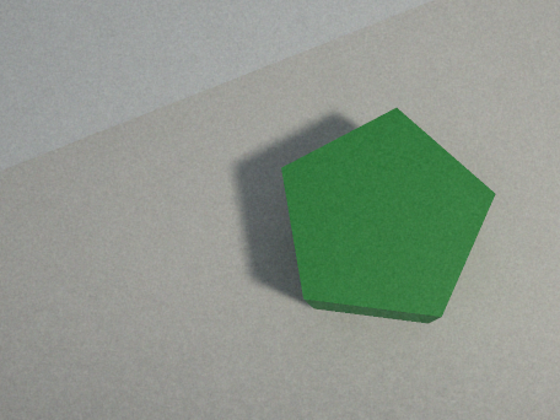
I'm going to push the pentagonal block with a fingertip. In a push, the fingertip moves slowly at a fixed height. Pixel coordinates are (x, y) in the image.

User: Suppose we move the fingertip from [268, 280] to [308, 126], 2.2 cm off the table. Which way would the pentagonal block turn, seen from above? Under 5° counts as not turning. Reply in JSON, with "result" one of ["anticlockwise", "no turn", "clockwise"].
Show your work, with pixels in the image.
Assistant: In the image, it goes mostly up.
The center of mass is at [381, 227].
The push's line passes left of the center of mass.
Pushing up, left of the center of mass, turns it clockwise.
Answer: {"result": "clockwise"}
